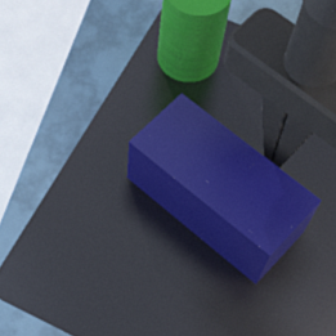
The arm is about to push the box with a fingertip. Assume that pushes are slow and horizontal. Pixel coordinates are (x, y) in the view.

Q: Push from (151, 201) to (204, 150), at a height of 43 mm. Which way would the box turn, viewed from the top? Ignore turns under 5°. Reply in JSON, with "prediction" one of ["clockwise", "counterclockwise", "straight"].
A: {"prediction": "clockwise"}
